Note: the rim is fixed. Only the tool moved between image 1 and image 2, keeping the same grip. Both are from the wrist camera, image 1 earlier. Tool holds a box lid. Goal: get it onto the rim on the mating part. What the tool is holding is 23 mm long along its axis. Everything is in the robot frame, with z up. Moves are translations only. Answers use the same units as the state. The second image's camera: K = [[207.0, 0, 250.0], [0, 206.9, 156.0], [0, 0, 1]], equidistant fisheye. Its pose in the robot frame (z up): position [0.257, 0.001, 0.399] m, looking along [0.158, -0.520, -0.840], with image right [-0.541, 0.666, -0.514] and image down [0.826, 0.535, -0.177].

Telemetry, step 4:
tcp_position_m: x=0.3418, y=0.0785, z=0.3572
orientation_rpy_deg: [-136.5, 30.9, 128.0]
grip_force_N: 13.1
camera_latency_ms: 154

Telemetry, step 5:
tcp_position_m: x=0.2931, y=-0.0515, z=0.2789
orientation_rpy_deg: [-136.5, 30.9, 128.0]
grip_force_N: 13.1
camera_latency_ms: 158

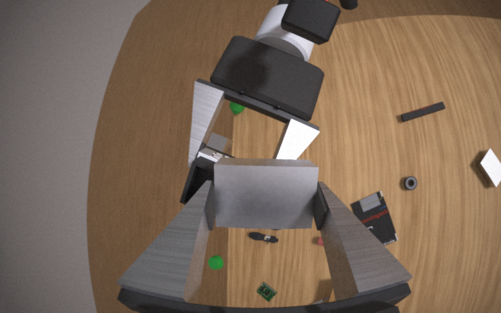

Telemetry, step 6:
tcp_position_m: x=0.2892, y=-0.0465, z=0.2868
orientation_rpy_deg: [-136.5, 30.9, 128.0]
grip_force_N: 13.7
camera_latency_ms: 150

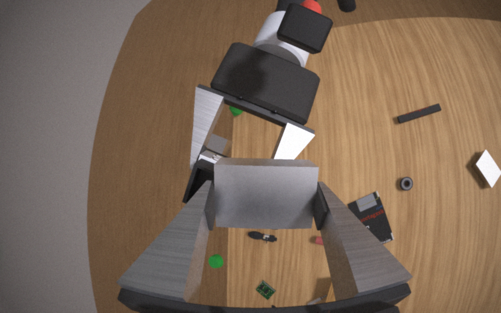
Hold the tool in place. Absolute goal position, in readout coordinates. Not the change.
x=0.2892, y=-0.0465, z=0.2868

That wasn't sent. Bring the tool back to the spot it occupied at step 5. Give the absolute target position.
x=0.2931, y=-0.0515, z=0.2789

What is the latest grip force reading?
13.7 N
